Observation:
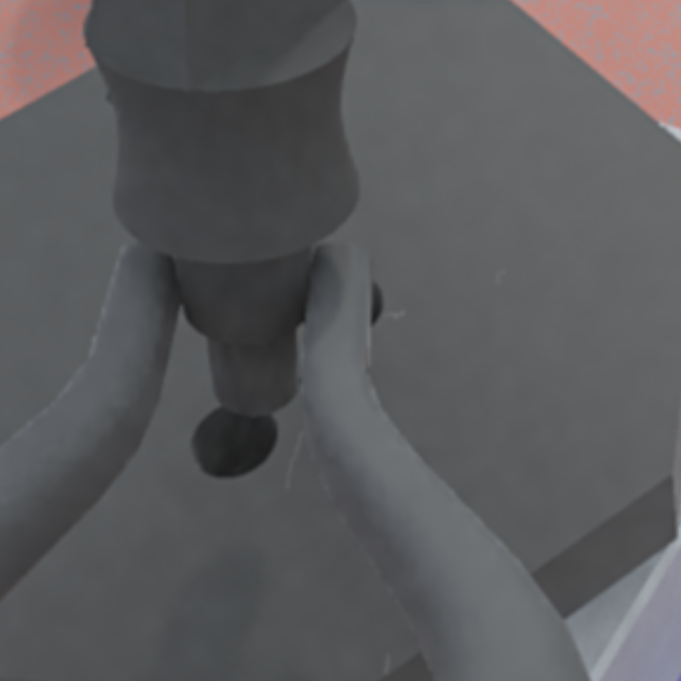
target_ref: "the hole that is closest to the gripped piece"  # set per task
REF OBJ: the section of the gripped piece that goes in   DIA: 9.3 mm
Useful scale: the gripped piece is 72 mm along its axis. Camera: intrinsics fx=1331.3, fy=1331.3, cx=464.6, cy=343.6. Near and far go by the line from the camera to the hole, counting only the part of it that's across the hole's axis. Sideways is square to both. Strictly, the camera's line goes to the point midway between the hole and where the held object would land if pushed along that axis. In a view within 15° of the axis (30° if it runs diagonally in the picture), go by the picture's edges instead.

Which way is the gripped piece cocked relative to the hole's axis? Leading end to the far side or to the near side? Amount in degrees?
Near side, 6°

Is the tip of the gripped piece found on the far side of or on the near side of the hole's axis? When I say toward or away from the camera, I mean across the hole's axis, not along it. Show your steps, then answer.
Leading end at x=256, y=387, hole at x=234, y=439
Gap along the axis ≈ 12.2 mm
Pushed straight in, it lands at x=287, y=445
Its miss has a component of 31.1 px to the near side
Scale that way ≈ 6.97 px/mm
Offset = 31.1 / 6.97 = 4.5 mm
Final answer: Near side

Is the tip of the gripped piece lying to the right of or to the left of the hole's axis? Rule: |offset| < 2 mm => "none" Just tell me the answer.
Right

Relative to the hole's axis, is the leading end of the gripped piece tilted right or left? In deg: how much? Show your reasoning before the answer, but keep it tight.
Leading end at x=256, y=387
30 mm back along its center line: x=234, y=152
If it were straight, that would be at x=160, y=202
The difference has a component of 91.0 px right
At about 11.03 px/mm, that's 91.0 / 11.03 = 8.3 mm
Its tail end leans asin(8.3 / 30) = 16° that way, so its leading end points left
Final answer: Left, 16°
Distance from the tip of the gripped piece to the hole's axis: 6.6 mm
